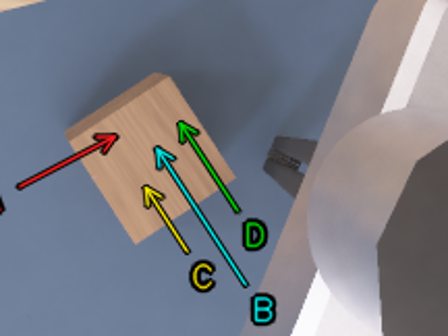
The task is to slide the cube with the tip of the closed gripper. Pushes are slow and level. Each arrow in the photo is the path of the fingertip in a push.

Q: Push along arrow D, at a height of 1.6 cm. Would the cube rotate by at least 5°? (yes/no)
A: yes
